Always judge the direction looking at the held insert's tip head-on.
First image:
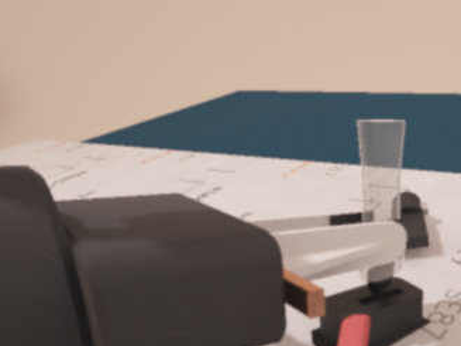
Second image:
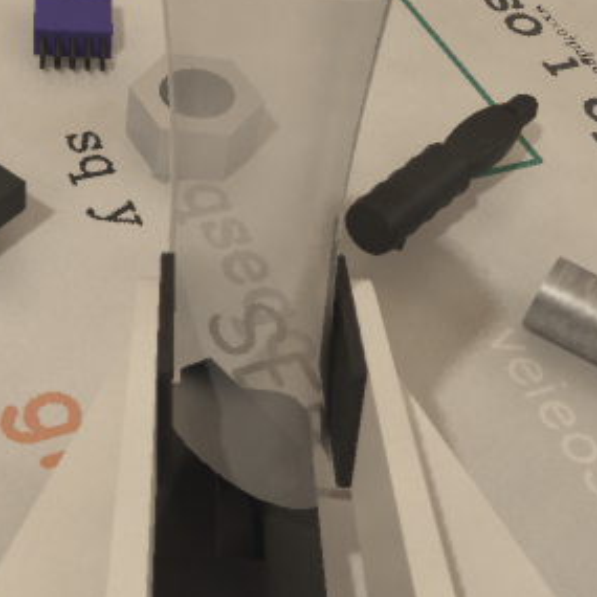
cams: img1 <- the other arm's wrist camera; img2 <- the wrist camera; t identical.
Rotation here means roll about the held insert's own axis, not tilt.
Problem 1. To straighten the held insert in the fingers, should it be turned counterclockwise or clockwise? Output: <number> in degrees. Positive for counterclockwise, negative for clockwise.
+31.9

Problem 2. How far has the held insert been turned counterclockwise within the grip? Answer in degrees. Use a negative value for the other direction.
-31.9
